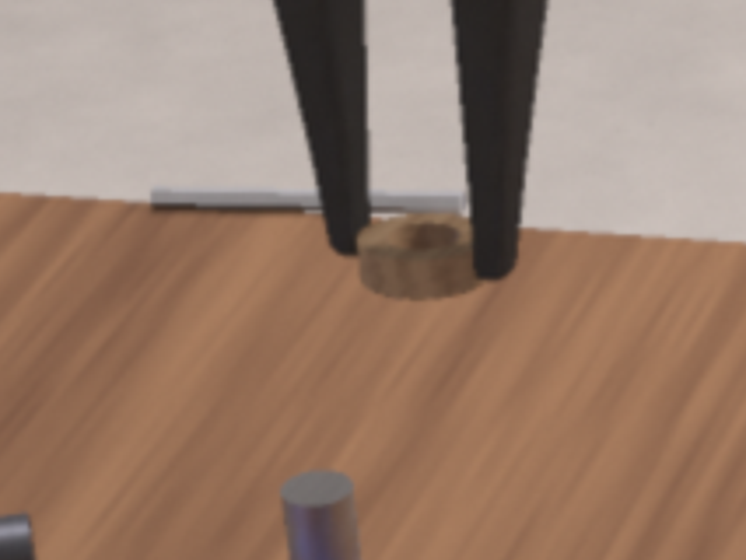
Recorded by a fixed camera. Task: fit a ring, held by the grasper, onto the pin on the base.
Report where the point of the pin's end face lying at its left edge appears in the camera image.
[280, 491]
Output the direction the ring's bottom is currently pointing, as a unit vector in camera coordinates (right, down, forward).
[0.04, 0.87, 0.50]
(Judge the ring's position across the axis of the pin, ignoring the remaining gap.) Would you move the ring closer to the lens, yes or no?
Yes
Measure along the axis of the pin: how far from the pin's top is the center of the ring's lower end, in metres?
0.0170 m
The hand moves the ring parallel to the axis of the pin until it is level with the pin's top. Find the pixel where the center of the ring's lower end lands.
[436, 381]
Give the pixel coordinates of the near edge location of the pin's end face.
[318, 505]
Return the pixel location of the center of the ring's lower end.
[425, 276]
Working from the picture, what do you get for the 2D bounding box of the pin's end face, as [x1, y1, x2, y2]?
[280, 470, 352, 505]
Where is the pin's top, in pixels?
[316, 487]
